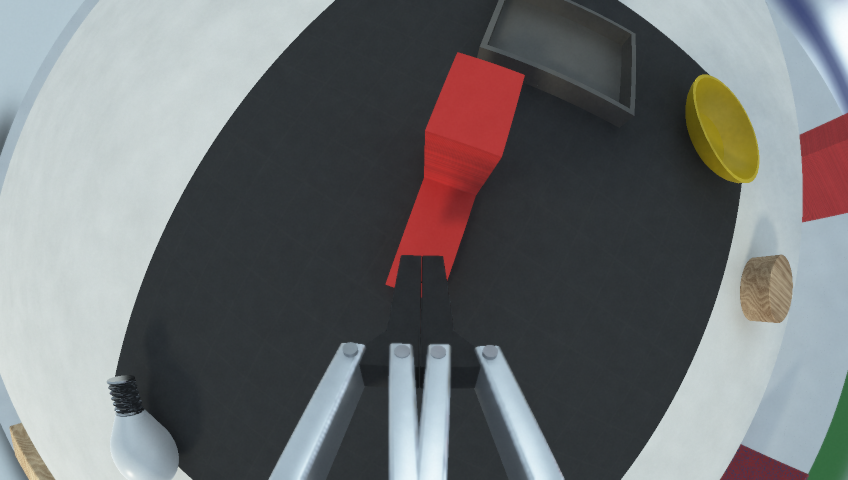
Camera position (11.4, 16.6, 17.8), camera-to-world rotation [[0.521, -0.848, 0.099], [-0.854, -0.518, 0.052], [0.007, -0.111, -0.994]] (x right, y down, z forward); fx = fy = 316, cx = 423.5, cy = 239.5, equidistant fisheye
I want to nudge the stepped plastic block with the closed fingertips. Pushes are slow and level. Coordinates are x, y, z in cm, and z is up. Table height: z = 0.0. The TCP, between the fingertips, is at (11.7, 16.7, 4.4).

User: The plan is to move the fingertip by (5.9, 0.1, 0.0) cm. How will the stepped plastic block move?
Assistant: It slides, and turns counterclockwise by about 20° (seen from above).

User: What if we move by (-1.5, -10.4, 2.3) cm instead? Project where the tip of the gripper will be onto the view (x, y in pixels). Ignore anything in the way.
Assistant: (611, 417)

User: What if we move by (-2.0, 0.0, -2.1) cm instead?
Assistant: (400, 302)

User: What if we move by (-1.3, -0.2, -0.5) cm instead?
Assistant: (410, 296)
